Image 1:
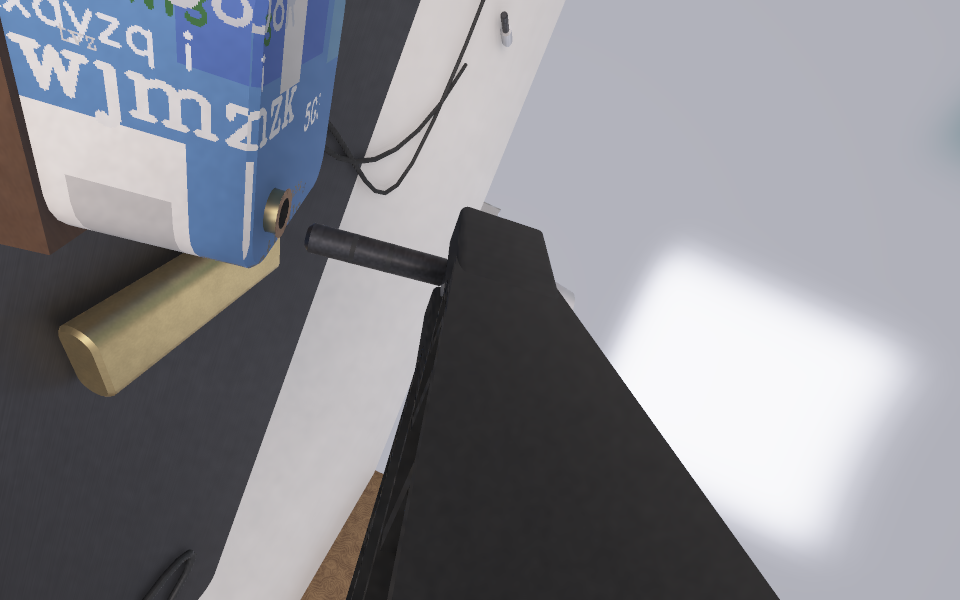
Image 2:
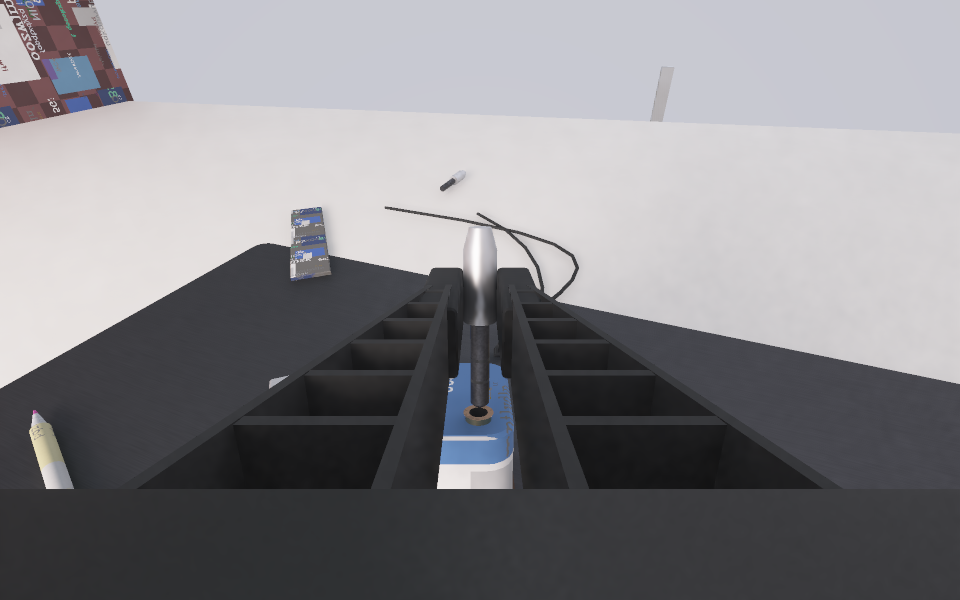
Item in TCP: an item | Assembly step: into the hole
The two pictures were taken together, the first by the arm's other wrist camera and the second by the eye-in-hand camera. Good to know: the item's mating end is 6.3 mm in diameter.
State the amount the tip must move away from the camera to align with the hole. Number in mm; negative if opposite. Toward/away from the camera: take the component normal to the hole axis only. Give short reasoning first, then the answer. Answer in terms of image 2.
Image 2: tip at (479, 404), hole at (478, 412)
Image 1: tip at (307, 236), hole at (283, 213)
Let g be the gap along the axis, d the offset away from image 2's camera, and s the offset to the right in image 2
s ≈ 0.5 mm
In image 2 it looks 2.7 mm out along the axis: 0.87 g + 0.5 d = 2.7
In image 1 it looks 3.3 mm across the axis (down is positive): -0.5 d + 0.87 s = 3.3
Solving: g = 6.4 mm, d = -5.7 mm
Answer: 5.7
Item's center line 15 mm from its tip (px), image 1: (379, 255)
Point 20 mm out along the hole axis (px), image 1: (377, 239)
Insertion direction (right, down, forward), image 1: [-0.94, -0.24, -0.24]
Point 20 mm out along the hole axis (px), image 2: (478, 360)
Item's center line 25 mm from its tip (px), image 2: (479, 335)
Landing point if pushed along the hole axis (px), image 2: (479, 420)
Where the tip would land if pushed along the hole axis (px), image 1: (274, 227)
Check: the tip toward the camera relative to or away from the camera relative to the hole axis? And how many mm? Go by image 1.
4.6 mm toward
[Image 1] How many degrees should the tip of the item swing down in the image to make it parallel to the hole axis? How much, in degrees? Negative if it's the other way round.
0
